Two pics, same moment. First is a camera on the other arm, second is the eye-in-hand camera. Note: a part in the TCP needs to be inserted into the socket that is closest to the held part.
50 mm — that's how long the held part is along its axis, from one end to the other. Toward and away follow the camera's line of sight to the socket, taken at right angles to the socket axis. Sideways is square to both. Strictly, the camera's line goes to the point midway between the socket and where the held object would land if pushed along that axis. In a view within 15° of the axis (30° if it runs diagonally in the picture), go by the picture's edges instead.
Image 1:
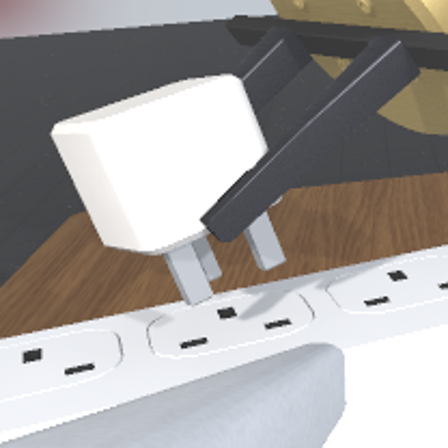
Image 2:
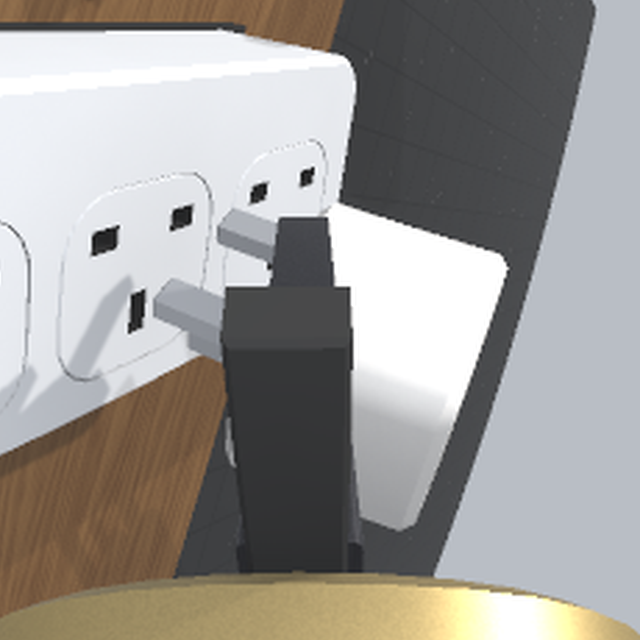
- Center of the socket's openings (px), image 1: [231, 321]
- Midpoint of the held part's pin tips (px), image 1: [222, 280]
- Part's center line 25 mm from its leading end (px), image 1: [184, 193]
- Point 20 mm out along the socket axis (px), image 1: [215, 253]
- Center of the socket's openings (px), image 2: [140, 275]
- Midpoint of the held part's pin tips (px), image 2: [192, 297]
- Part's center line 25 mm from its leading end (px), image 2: [322, 348]
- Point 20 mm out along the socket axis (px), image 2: [228, 312]
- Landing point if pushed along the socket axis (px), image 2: [140, 275]
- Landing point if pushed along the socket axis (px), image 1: [231, 321]
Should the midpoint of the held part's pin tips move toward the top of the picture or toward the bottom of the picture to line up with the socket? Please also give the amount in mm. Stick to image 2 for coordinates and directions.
0.0 mm
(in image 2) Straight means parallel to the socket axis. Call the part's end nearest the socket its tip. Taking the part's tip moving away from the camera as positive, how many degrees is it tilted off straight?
-11°
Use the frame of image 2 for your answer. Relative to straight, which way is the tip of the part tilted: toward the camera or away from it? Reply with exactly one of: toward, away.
toward
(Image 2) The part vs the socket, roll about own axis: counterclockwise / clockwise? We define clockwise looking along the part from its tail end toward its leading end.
Counterclockwise
